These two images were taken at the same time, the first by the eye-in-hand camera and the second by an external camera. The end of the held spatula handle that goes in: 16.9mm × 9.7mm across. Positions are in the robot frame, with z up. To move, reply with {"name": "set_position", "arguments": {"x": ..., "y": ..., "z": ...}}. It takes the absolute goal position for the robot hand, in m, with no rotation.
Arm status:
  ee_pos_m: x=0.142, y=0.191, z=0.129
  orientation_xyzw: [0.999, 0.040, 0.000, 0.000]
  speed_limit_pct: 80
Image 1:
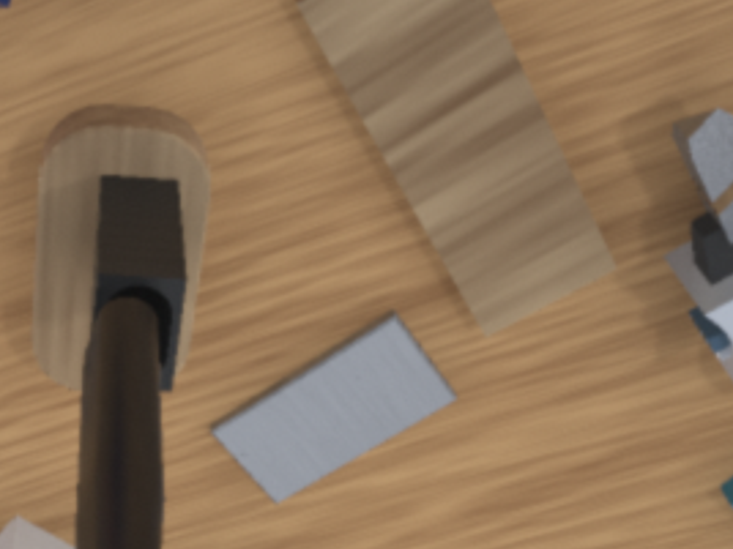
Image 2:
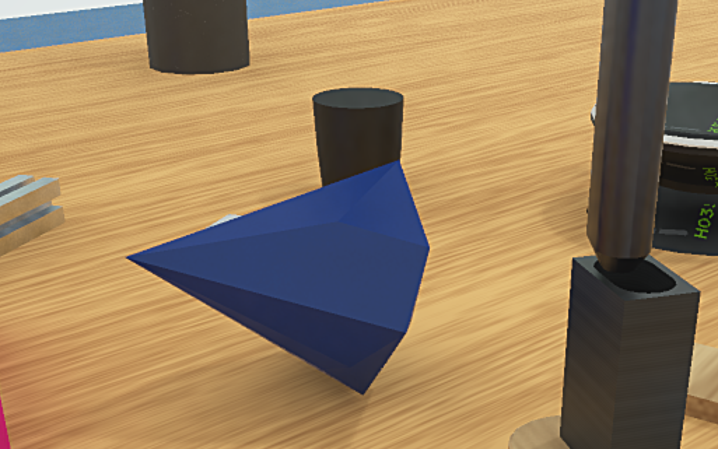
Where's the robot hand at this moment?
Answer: x=0.142, y=0.191, z=0.129
